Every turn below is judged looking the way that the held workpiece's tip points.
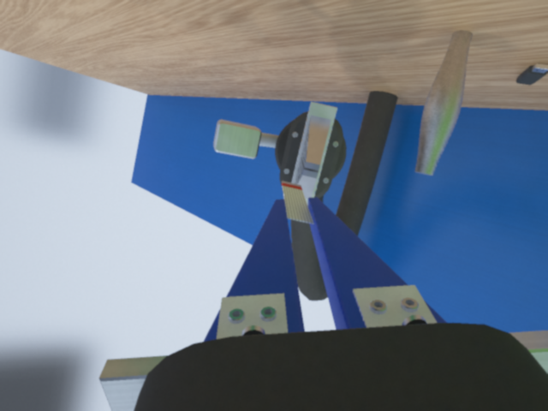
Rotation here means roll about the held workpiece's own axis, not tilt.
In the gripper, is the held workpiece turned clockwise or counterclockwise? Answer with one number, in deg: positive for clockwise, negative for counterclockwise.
16
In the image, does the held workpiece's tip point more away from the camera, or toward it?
away
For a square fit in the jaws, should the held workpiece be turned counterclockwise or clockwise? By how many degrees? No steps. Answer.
16 degrees counterclockwise
